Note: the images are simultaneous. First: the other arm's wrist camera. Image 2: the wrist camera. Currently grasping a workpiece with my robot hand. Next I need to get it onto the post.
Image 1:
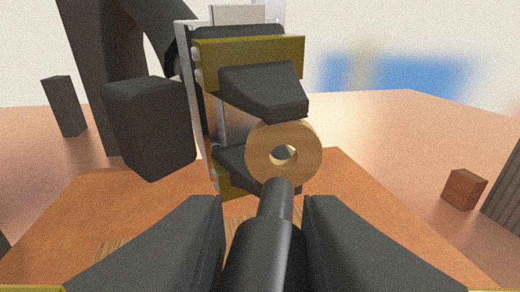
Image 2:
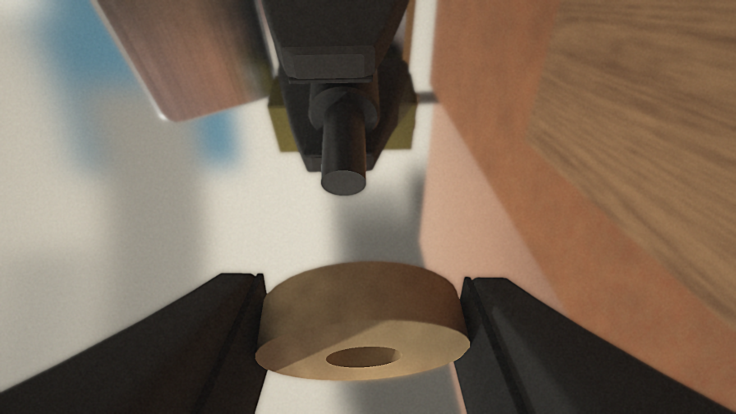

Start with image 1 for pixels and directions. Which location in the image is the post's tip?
[278, 189]
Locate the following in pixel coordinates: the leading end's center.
[283, 157]
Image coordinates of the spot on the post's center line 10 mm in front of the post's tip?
[281, 168]
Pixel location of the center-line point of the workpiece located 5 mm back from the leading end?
[282, 150]
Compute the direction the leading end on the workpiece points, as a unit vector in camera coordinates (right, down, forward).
[-0.01, 0.44, -0.90]
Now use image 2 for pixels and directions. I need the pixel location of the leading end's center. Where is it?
[361, 307]
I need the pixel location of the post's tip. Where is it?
[343, 184]
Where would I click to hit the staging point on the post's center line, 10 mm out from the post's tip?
[343, 235]
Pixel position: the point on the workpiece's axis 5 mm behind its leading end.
[363, 343]
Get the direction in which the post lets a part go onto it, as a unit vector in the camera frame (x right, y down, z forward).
[-0.03, -0.86, 0.50]
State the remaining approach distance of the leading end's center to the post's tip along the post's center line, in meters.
0.0215 m
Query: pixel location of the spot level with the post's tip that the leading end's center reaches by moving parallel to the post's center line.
[359, 183]
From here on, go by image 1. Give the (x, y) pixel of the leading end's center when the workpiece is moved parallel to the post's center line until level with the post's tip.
[277, 198]
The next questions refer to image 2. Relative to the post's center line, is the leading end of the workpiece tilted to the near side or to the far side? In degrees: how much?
far side, 8.6°
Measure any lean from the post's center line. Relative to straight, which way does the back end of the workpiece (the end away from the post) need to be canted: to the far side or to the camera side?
Far side
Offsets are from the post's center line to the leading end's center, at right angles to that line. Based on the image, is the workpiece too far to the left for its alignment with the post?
No
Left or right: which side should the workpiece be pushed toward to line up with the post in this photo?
left
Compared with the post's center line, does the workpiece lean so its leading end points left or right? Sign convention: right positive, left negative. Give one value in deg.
-1.2
